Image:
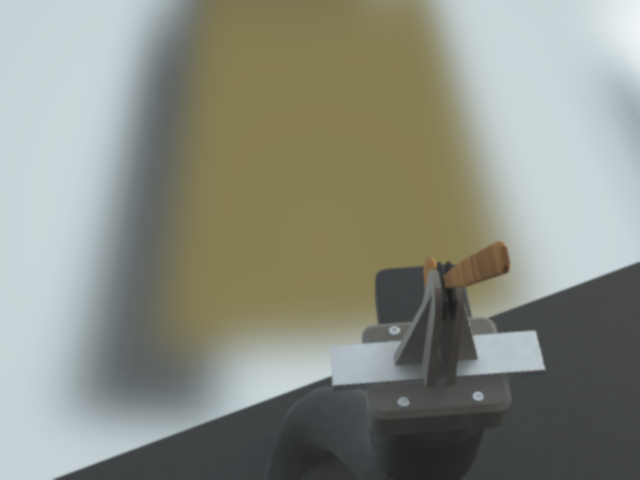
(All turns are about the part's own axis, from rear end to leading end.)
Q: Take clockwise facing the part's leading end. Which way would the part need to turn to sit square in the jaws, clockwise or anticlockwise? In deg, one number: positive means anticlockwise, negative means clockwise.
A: -6
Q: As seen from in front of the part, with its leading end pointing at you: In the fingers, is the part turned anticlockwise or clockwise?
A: Anticlockwise
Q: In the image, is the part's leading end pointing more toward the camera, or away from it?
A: Toward
